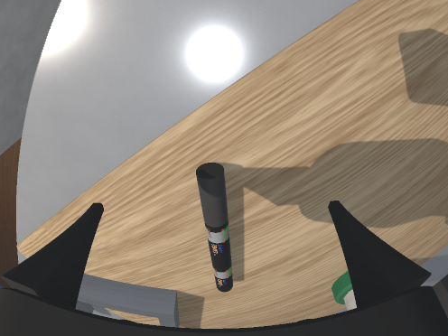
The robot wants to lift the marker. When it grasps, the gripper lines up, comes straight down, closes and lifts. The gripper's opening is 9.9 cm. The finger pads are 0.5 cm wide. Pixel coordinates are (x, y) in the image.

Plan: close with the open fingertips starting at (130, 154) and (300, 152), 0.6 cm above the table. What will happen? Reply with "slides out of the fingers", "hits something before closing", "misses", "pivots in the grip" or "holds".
misses
